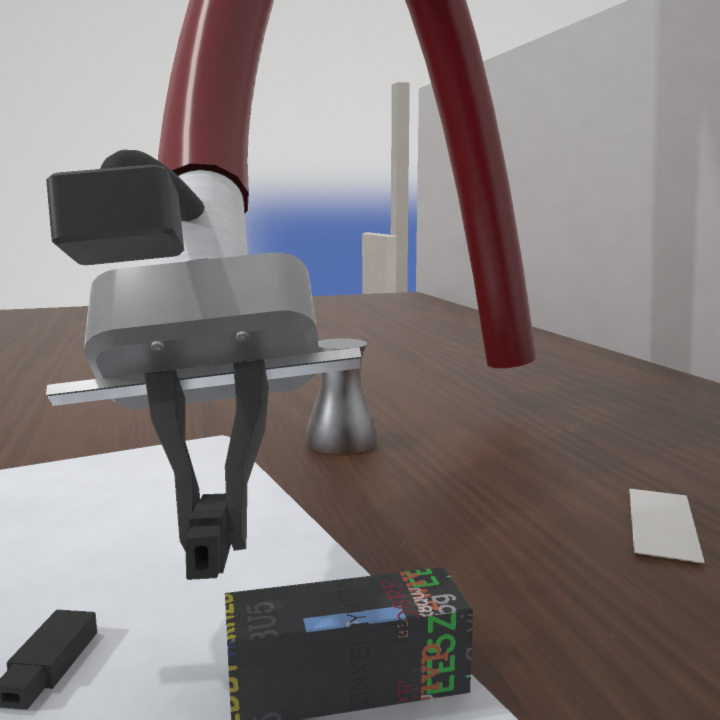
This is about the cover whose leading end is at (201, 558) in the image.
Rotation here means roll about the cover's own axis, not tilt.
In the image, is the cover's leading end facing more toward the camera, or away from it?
Toward

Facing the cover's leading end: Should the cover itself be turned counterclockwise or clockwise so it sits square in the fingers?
Counterclockwise
